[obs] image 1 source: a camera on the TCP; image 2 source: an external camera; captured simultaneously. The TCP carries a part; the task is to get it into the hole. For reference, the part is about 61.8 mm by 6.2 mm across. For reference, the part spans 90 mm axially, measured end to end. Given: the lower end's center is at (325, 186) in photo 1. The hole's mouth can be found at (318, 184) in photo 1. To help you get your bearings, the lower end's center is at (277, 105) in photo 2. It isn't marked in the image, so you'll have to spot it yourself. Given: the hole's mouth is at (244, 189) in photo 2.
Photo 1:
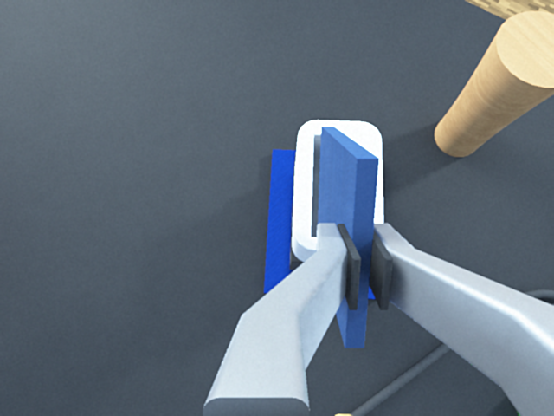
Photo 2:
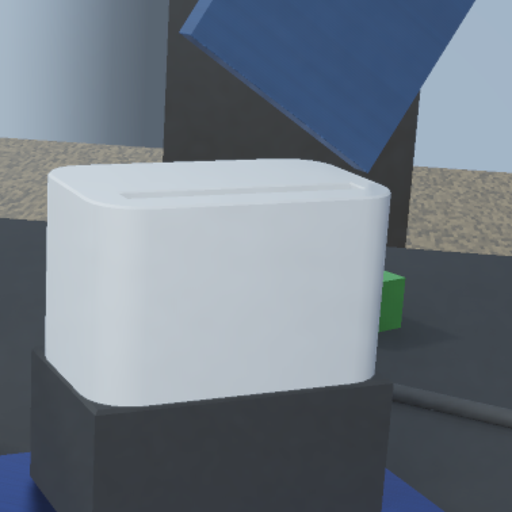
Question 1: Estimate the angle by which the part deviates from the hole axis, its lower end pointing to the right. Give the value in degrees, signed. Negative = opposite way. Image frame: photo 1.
-10
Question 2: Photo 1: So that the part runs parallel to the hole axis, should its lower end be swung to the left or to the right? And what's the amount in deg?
right, 10°
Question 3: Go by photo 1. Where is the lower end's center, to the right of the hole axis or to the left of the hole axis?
right
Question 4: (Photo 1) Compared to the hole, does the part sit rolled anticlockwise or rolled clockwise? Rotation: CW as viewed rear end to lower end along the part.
anticlockwise
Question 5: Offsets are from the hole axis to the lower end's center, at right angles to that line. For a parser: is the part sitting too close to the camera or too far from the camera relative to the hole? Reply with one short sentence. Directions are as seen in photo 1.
It is too close to the camera.
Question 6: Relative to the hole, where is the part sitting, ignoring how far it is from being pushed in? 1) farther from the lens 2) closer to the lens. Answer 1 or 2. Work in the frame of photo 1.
2
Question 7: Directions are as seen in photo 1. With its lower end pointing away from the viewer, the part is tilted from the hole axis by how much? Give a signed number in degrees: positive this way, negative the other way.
32
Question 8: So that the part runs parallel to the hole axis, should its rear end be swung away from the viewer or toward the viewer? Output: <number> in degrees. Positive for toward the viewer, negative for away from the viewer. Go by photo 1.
-32
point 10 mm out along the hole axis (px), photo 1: (320, 178)
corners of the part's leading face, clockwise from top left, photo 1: (321, 126), (333, 126), (328, 241), (317, 241)
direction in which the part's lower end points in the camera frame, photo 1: [0.00, -0.30, 0.95]
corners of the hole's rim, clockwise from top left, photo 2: (117, 191), (349, 182), (364, 188), (128, 198)
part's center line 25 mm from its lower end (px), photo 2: (331, 18)
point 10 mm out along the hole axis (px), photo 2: (246, 149)
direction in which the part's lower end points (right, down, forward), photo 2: [-0.53, 0.85, 0.00]
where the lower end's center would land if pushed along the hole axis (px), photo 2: (271, 187)
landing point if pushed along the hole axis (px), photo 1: (321, 198)
